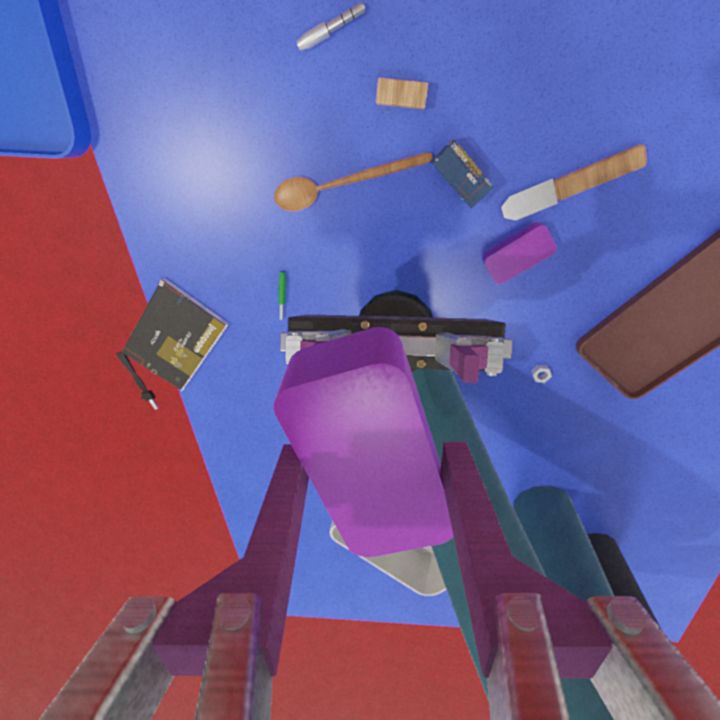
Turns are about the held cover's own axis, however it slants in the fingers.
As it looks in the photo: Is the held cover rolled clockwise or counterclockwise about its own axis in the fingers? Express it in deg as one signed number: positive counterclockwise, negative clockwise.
17
